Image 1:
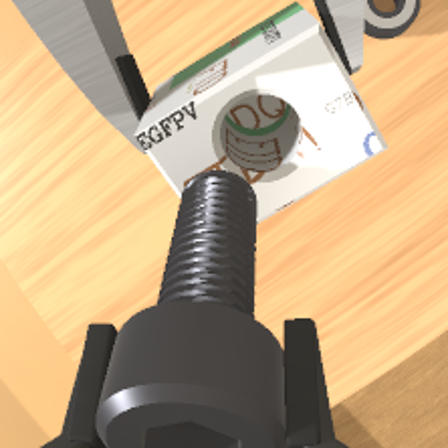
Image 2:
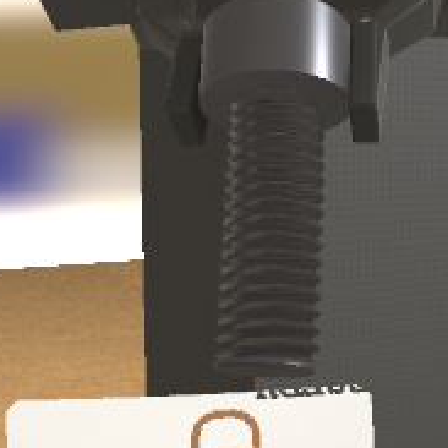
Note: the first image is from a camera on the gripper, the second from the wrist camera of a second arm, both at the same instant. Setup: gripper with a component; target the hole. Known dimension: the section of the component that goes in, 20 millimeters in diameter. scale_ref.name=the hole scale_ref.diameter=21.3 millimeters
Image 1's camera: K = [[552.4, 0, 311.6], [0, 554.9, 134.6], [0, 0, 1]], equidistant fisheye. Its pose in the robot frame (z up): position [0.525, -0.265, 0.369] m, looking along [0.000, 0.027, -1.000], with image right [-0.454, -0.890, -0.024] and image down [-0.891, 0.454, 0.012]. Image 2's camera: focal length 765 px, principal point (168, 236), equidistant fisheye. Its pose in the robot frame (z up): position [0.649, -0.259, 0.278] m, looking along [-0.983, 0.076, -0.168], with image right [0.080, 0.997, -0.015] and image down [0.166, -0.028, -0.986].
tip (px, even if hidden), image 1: (219, 201)
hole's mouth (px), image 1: (262, 137)
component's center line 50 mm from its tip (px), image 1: (200, 349)
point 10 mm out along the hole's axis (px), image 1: (264, 151)
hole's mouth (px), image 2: (175, 395)
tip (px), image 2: (265, 372)
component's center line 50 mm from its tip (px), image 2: (275, 120)
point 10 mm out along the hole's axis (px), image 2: (172, 336)
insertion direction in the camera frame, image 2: [0.04, 0.98, -0.21]
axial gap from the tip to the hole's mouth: 3 mm
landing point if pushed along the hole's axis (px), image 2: (266, 390)
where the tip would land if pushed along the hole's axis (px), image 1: (219, 195)
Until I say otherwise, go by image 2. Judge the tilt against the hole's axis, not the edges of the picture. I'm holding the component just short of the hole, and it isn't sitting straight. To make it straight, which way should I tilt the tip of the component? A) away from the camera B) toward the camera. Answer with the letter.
A
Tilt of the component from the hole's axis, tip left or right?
left
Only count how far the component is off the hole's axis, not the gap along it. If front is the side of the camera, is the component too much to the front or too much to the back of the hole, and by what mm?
Too much to the back, 11 mm.
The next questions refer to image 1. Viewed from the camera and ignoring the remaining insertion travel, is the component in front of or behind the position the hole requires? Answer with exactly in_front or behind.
behind
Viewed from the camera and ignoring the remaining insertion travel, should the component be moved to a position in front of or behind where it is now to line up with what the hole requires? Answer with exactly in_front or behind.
in_front
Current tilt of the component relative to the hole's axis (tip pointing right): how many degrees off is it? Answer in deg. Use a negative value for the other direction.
5
